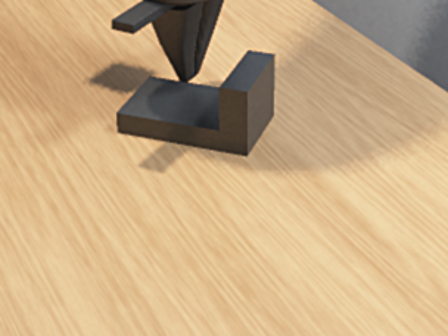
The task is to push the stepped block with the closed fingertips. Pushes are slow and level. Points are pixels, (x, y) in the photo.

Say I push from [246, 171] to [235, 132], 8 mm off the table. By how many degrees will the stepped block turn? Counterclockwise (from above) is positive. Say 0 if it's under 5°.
22

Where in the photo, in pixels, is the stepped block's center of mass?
[211, 107]

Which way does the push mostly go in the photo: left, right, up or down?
up
